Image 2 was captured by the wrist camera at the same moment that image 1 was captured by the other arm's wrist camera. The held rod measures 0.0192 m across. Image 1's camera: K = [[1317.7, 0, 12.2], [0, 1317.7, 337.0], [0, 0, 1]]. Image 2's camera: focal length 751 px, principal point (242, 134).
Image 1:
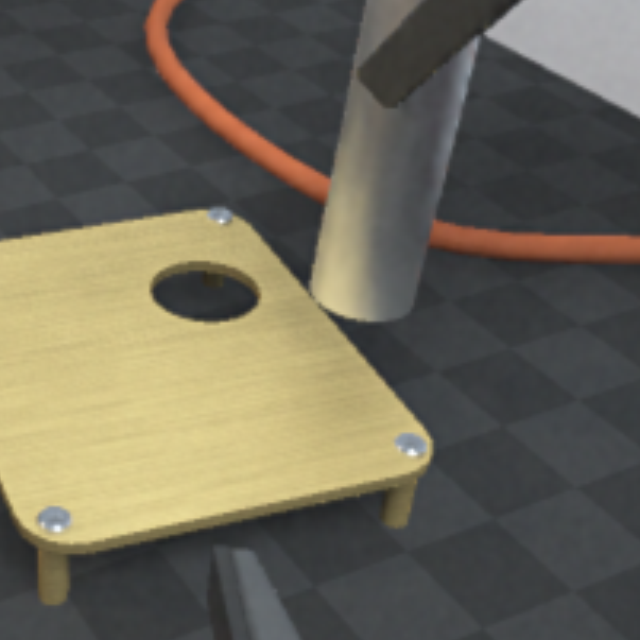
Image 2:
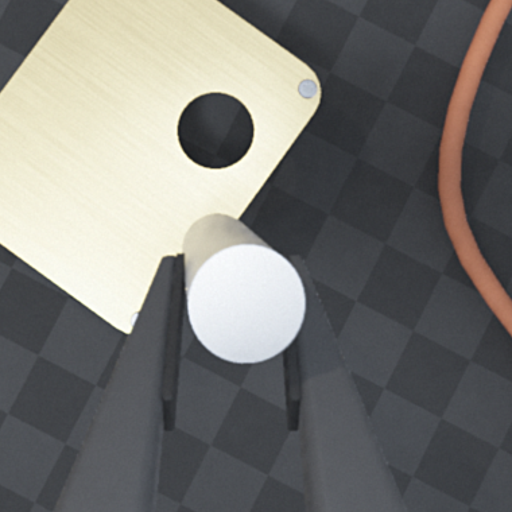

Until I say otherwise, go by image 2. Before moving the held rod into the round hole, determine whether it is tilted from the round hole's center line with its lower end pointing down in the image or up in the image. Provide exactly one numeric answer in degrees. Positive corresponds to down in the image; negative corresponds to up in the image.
0
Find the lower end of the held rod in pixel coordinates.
(217, 248)
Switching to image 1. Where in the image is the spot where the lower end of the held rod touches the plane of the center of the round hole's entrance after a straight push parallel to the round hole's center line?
(351, 346)
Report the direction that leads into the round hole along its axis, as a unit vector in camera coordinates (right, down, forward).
[0.00, 0.81, 0.59]
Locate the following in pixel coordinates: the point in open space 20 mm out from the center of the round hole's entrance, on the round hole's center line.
(213, 206)
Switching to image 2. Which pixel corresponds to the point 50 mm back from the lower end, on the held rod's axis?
(232, 276)
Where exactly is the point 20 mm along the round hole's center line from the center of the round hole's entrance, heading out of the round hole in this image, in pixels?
(214, 127)
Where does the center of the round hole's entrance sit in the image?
(215, 130)
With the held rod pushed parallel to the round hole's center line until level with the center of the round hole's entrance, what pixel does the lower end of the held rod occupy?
(218, 243)
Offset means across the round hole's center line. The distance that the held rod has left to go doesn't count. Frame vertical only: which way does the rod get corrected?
Toward the top
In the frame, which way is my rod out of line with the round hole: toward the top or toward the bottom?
bottom
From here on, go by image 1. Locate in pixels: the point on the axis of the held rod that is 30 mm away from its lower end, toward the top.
(393, 148)
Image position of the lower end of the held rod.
(361, 294)
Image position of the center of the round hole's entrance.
(204, 290)
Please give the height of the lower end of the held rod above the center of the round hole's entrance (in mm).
12.0 mm
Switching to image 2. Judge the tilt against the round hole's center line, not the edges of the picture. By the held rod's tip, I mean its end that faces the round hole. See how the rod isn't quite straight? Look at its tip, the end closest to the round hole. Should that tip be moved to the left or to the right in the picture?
Right
